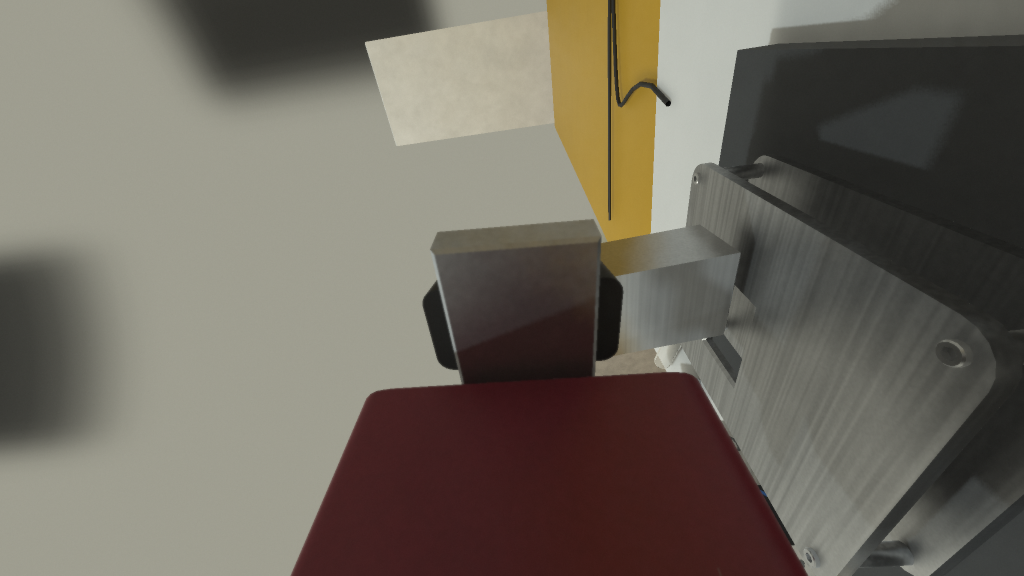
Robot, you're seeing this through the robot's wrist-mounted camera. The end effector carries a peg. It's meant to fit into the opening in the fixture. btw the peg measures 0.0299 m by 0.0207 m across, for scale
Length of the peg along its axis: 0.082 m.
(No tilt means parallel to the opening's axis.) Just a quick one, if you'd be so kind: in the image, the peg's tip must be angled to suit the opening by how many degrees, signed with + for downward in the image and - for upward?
+5°
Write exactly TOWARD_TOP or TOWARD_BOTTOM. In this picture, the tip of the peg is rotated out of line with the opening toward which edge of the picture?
TOWARD_TOP
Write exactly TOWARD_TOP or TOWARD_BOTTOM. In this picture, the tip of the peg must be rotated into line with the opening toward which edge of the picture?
TOWARD_BOTTOM
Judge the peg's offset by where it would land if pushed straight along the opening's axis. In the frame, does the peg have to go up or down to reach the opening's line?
It has to go down in the frame.
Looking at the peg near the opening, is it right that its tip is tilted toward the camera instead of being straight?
No
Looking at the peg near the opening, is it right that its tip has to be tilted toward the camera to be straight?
Yes
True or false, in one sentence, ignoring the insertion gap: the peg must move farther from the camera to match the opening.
True, it must move farther from the camera.
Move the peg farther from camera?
Yes
